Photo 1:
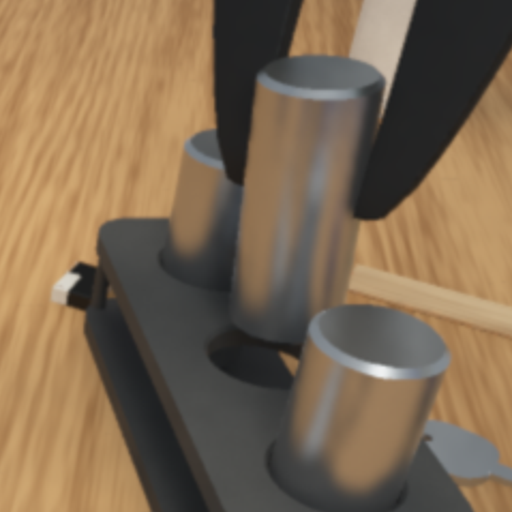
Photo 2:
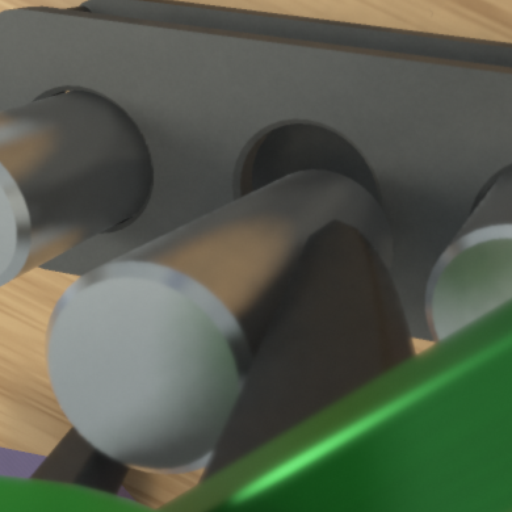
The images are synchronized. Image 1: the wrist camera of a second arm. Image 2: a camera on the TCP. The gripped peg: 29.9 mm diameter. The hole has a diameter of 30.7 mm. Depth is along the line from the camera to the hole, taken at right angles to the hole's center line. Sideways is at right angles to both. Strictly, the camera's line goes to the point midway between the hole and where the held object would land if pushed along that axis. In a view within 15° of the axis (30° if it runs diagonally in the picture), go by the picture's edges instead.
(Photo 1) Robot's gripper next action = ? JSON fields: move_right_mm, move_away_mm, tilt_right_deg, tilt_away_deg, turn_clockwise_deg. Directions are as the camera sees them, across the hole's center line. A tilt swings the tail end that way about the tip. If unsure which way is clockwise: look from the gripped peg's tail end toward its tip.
{"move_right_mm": -2.5, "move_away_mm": -8.7, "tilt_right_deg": 6, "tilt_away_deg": 1, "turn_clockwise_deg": 0}
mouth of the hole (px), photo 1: (265, 355)
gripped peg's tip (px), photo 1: (284, 320)
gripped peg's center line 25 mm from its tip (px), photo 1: (296, 237)
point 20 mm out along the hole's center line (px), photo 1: (282, 291)
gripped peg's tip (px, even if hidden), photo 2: (323, 241)
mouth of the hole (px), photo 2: (306, 197)
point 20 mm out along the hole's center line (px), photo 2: (263, 228)
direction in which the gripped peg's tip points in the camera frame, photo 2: [0.17, -0.25, 0.95]
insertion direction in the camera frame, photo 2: [0.21, -0.33, 0.92]
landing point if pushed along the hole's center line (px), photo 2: (335, 230)
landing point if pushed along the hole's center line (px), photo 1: (278, 341)

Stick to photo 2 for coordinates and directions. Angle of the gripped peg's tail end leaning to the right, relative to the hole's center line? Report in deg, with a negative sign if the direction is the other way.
2
